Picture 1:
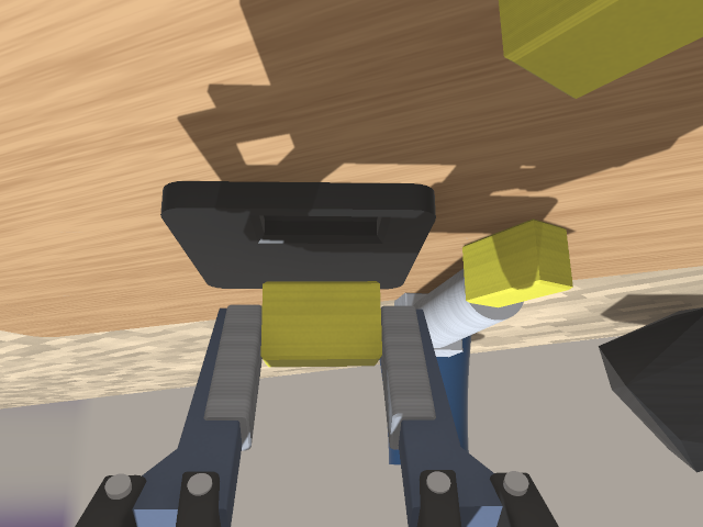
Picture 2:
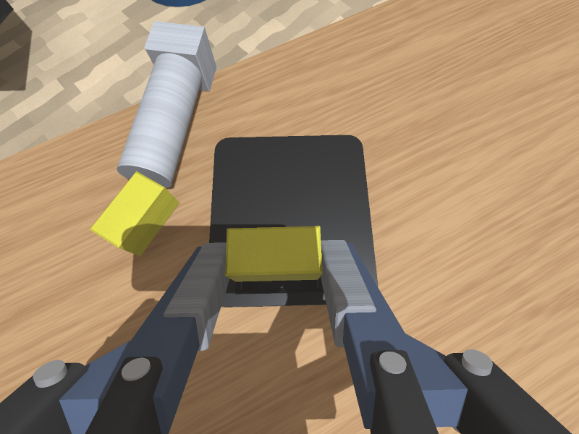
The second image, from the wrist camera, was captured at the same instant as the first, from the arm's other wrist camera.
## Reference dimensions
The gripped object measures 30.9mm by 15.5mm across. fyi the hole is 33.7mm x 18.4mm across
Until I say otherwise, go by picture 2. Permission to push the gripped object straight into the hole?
Yes. It's lined up and straight, so push it straight in.
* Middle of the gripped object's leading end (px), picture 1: [321, 288]
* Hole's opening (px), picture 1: [320, 230]
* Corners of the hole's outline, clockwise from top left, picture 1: [258, 218], [383, 219], [377, 241], [264, 241]
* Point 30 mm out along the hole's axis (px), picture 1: [320, 335]
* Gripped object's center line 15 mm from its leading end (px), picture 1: [321, 342]
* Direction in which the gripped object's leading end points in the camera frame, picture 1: [-0.02, -0.95, 0.30]
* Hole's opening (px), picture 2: [279, 267]
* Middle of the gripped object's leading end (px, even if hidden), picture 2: [276, 260]
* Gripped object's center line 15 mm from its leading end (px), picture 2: [274, 253]
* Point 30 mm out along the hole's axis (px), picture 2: [275, 253]
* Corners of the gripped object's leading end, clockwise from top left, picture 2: [239, 243], [313, 241], [315, 277], [238, 279]
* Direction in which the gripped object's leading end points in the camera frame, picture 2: [0.01, 0.30, 0.95]
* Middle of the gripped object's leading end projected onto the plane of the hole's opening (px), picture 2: [278, 267]
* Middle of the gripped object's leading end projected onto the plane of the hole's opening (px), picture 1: [321, 230]
